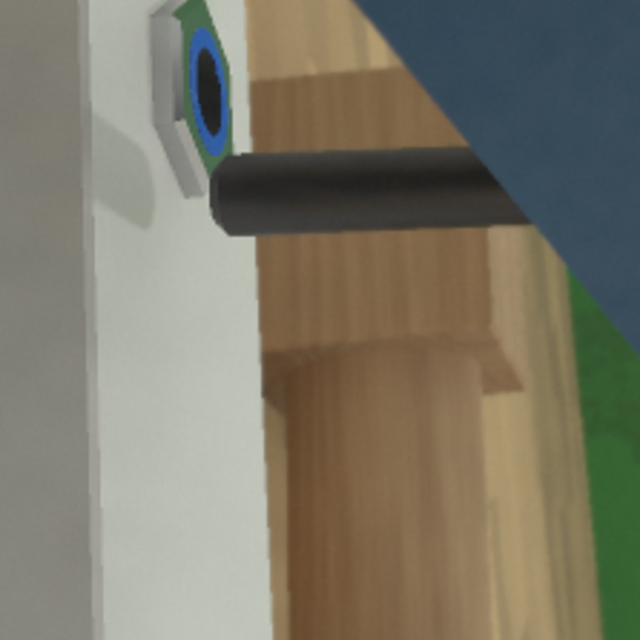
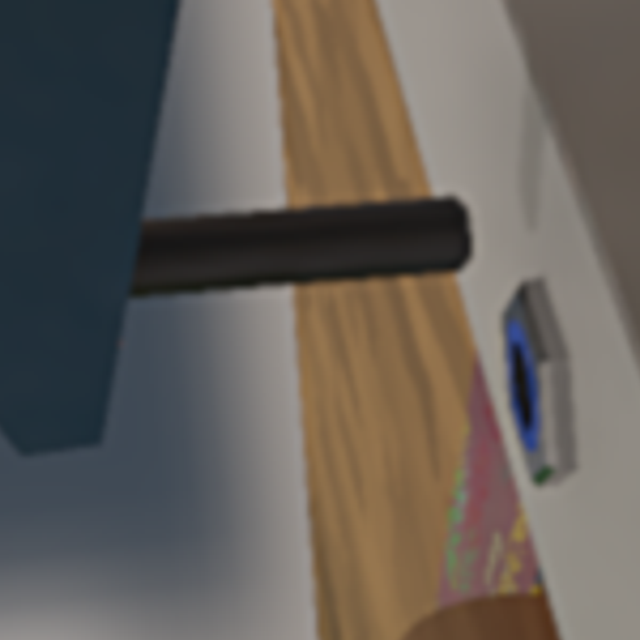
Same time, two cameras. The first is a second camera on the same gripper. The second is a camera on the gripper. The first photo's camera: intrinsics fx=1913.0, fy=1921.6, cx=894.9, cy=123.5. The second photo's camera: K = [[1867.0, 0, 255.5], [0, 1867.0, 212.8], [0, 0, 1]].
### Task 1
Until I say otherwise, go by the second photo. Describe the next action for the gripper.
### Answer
Swing the gripped connector's rear end 3° down in the image and 3° toward the camera, pivoting on its tip. Move the gripped connector 7.9 mm down in the image and 1.1 mm toward the camera. Then push it straight in.
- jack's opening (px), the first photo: (208, 91)
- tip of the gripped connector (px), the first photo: (217, 195)
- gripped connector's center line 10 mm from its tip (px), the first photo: (427, 188)
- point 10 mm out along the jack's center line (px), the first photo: (406, 72)
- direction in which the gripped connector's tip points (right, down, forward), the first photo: [-1.00, 0.04, -0.08]
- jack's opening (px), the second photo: (522, 386)
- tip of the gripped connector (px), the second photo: (469, 232)
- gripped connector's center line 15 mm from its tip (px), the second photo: (172, 256)
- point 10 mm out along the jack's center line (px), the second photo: (323, 411)
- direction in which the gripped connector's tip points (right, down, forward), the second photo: [1.00, -0.08, 0.00]
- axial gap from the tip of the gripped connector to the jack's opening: 1.5 mm
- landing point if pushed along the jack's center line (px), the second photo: (498, 229)
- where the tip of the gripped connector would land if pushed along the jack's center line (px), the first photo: (185, 199)
